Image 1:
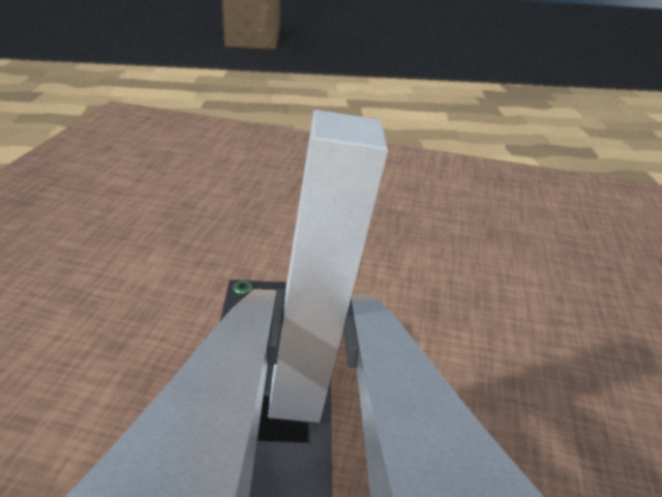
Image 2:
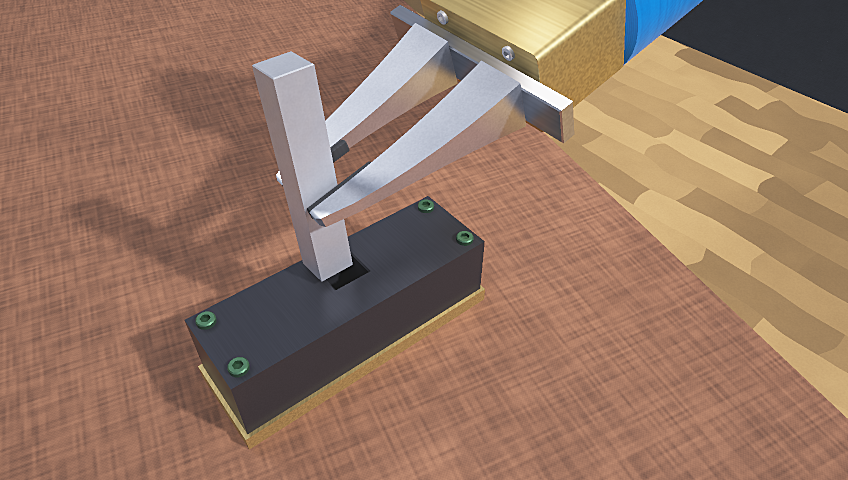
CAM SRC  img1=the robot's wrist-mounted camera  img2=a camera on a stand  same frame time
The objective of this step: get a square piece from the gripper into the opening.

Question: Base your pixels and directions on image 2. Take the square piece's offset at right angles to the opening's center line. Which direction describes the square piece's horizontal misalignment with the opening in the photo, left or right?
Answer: Left

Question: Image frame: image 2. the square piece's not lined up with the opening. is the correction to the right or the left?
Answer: to the right

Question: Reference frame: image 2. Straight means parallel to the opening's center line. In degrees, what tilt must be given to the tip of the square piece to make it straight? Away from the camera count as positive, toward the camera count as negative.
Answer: +5°

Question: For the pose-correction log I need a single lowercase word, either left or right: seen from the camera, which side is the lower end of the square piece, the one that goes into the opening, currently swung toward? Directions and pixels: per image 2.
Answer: right

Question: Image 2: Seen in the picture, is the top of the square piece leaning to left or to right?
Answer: left

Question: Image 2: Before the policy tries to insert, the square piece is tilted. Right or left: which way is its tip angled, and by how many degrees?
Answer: Right, 3 degrees
